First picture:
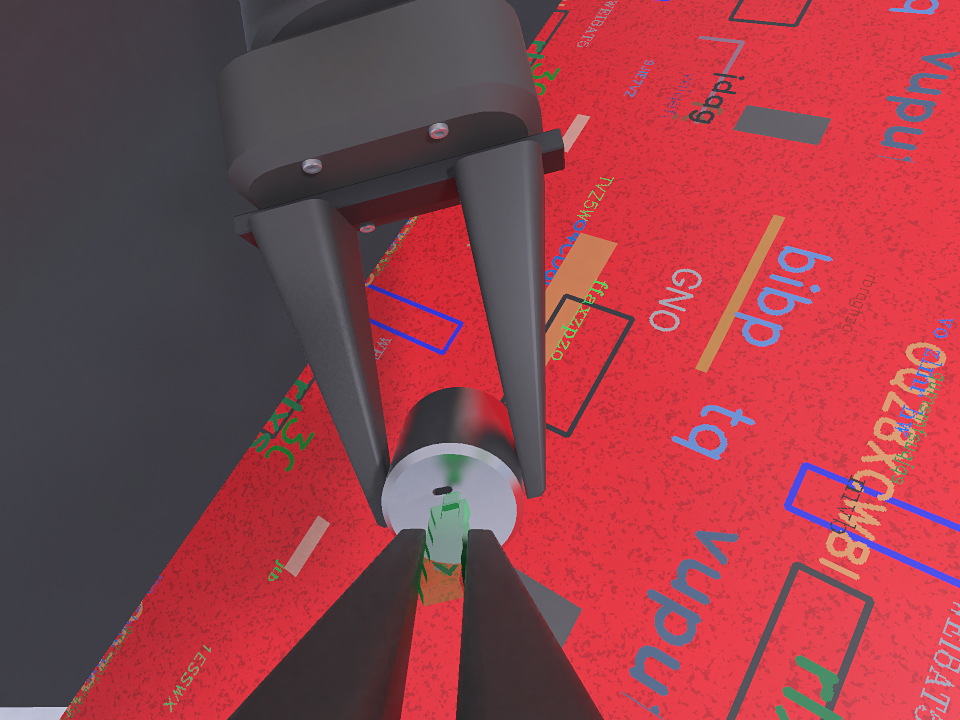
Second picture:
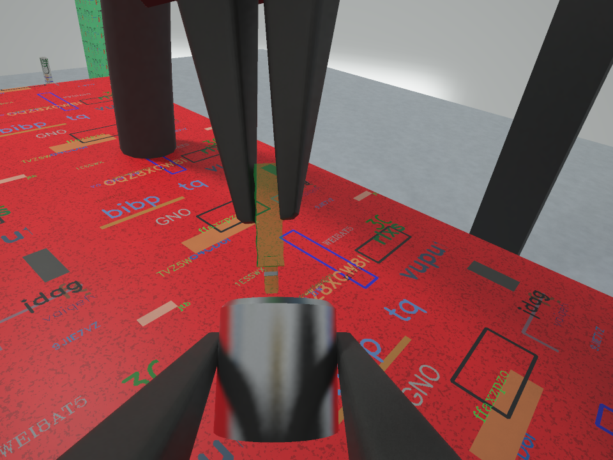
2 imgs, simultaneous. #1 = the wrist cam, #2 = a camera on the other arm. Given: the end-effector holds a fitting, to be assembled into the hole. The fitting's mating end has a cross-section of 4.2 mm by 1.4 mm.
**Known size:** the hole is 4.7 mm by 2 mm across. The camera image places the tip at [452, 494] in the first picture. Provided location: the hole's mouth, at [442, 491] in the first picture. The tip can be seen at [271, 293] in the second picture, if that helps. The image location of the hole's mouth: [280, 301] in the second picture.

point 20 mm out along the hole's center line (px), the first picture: [434, 543]
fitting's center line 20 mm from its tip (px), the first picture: [447, 537]
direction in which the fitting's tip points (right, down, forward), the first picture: [0.02, -0.23, 0.97]
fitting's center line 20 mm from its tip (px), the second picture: [269, 227]
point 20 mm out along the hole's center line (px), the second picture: [281, 235]
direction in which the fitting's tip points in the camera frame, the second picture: [0.05, 0.98, -0.17]
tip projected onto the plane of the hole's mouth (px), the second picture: [271, 301]
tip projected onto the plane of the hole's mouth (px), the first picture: [452, 489]

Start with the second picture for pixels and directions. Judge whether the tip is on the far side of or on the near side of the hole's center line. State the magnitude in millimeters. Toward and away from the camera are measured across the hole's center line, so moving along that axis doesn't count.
0 mm

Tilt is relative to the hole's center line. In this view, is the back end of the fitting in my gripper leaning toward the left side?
Yes

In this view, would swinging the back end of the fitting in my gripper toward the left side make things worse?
Yes

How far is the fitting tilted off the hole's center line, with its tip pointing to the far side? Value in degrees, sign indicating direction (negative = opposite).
7

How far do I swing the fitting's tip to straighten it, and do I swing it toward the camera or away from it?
7°, toward the camera

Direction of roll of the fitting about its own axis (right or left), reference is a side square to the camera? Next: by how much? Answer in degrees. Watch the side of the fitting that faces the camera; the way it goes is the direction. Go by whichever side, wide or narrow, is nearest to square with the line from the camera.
Unclear from this view: somewhere between 8° left and 25° right. I'd look again from closer, or from another side.

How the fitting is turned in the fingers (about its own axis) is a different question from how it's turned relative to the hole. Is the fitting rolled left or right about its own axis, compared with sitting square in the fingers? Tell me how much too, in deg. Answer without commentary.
15° right
